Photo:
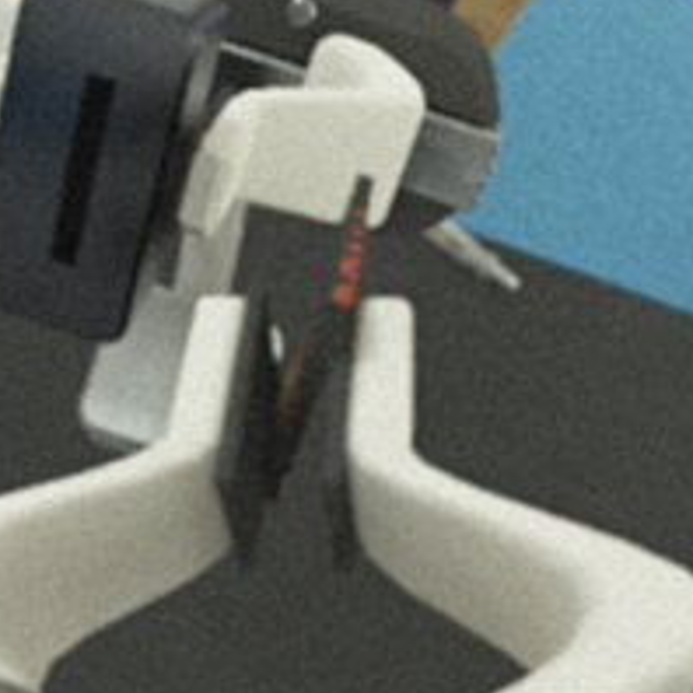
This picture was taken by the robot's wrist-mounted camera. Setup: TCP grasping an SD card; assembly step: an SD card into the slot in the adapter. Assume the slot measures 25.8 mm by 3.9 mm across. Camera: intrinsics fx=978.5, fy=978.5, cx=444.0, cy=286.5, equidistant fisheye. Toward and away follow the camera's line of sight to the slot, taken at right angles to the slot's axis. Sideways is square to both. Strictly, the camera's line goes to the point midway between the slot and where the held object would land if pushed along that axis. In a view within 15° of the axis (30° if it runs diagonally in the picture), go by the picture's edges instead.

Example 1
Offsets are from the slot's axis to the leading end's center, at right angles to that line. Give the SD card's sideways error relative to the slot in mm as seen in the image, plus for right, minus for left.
+32 mm
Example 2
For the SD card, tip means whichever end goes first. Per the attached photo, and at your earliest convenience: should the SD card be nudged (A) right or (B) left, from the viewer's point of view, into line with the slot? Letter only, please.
B
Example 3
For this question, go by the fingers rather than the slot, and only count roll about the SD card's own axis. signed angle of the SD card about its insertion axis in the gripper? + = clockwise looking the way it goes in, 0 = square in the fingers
+19.9°
